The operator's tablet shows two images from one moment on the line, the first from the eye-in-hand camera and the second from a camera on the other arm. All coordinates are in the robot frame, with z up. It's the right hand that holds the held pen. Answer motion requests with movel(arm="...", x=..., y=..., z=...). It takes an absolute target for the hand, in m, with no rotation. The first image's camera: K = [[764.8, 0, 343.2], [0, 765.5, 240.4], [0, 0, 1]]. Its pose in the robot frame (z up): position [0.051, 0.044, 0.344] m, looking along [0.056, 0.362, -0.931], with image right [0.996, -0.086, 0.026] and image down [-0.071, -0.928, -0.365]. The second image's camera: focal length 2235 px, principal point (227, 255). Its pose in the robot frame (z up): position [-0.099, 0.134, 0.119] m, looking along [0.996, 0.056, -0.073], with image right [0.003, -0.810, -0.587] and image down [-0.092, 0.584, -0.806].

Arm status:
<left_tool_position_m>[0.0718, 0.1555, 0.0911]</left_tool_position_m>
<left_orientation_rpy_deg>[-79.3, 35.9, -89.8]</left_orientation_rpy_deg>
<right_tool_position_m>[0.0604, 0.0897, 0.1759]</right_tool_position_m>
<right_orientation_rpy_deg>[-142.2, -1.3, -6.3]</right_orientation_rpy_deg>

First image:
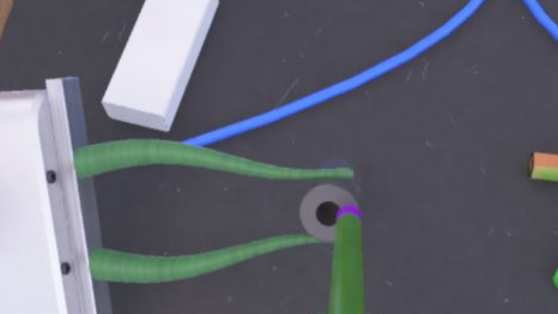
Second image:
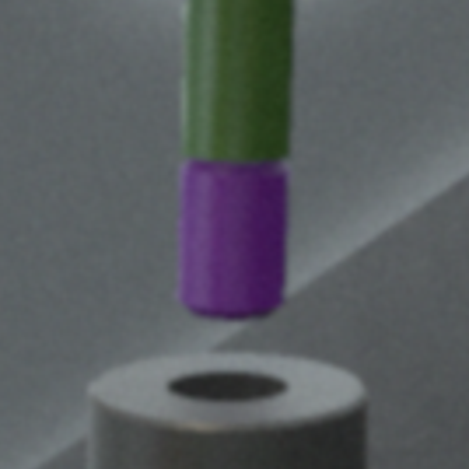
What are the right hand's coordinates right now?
[0.0604, 0.0897, 0.1759]
